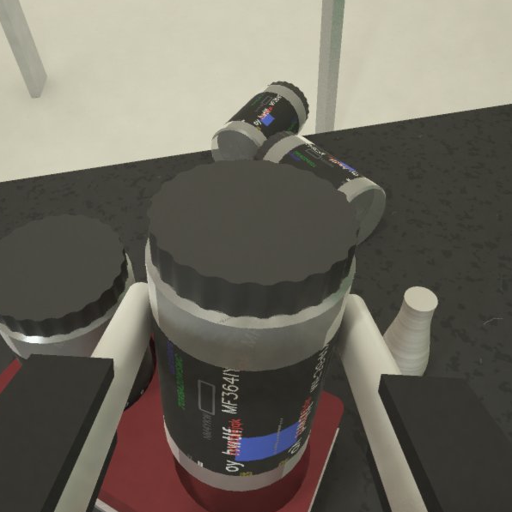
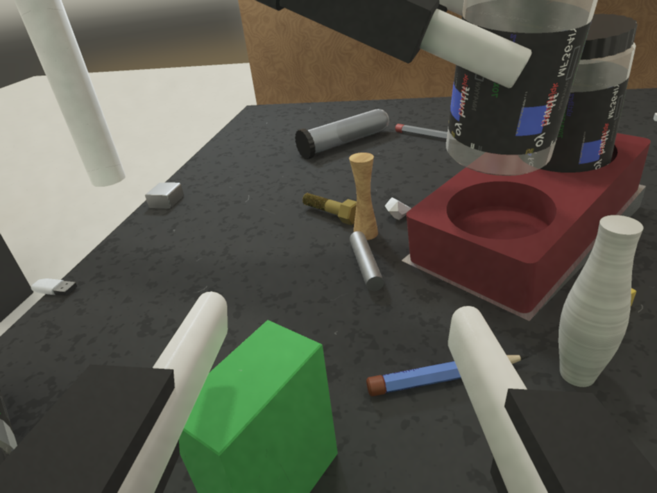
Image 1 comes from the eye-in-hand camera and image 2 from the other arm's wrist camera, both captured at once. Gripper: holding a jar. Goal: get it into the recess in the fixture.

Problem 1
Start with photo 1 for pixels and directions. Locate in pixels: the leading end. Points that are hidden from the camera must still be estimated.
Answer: (237, 416)

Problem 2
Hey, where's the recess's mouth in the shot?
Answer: (241, 442)

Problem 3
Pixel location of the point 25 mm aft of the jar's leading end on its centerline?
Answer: (239, 384)

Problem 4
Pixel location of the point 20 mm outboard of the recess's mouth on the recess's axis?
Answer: (242, 427)

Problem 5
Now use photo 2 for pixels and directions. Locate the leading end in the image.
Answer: (496, 150)

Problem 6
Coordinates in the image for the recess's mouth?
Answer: (499, 207)

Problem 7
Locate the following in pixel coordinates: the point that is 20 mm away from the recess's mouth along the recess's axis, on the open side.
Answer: (500, 182)

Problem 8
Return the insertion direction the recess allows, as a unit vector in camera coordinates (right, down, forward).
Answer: [0.17, 0.78, 0.60]

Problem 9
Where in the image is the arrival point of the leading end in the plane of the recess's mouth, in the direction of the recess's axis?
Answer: (494, 205)

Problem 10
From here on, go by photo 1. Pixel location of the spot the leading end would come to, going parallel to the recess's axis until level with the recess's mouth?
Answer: (235, 449)

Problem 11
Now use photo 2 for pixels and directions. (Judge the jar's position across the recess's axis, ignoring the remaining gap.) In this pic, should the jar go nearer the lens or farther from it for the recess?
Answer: Nearer

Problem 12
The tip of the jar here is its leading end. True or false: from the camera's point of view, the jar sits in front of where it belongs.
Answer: False

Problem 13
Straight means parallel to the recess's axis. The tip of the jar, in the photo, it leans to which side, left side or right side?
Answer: left

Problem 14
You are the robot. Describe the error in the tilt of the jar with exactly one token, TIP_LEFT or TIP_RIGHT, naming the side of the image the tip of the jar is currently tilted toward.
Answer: TIP_LEFT

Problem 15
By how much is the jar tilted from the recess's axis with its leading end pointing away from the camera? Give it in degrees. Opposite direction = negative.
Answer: 1

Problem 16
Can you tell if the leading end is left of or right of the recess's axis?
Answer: left

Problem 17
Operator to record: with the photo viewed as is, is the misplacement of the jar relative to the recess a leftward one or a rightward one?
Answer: Leftward

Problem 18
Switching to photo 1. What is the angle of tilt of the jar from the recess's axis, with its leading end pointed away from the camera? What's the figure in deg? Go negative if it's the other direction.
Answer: -8

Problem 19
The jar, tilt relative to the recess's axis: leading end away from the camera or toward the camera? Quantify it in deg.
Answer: toward, 8 degrees
